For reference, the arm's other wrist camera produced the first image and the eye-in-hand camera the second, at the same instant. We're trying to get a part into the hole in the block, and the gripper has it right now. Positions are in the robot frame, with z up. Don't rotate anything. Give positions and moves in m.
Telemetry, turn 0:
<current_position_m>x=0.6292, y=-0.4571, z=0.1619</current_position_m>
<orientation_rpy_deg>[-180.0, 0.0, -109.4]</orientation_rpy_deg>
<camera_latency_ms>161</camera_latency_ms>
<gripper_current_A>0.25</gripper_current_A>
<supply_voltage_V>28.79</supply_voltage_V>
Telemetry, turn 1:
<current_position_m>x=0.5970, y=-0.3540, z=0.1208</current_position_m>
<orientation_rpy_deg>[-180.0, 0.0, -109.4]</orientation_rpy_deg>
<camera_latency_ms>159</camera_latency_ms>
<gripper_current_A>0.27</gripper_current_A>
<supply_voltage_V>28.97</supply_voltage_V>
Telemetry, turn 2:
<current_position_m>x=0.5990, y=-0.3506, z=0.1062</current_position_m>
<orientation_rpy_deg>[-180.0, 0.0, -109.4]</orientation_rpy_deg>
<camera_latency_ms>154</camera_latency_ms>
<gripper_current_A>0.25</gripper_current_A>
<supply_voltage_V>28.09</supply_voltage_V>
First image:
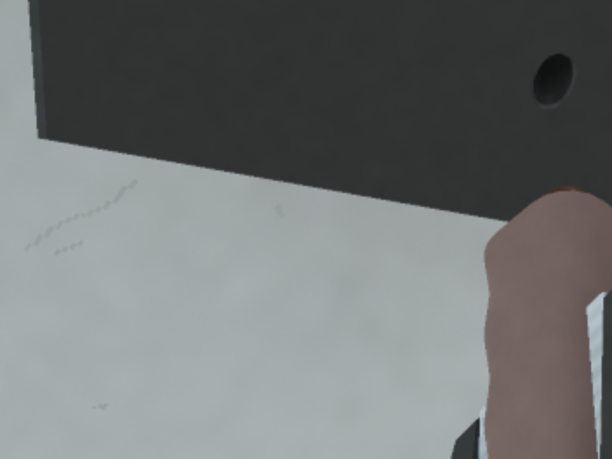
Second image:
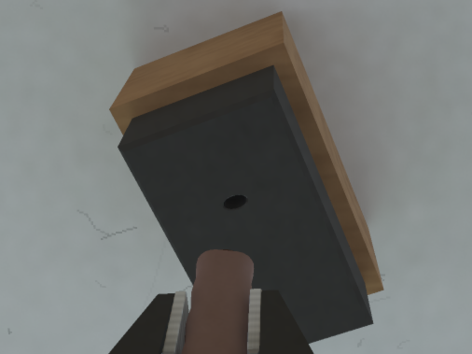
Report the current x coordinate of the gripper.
0.5990 m
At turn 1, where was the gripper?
x=0.5970, y=-0.3540, z=0.1208
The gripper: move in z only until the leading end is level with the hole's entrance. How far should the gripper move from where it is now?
x=0.0000, y=0.0000, z=-0.0198
